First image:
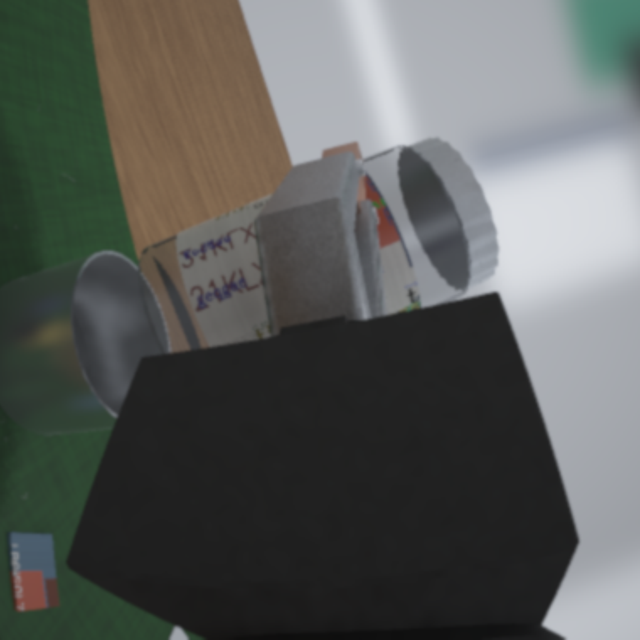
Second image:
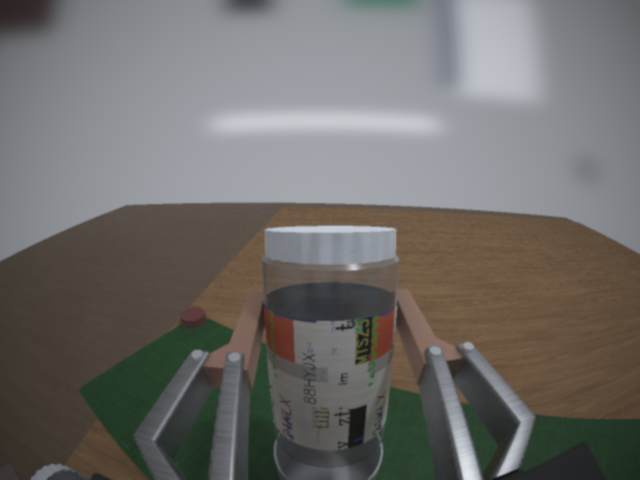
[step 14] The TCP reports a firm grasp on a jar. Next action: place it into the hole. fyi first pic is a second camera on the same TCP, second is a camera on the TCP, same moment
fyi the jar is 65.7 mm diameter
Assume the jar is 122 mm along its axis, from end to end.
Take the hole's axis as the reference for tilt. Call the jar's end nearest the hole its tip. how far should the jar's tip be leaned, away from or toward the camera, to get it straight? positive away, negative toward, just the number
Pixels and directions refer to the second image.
+14°
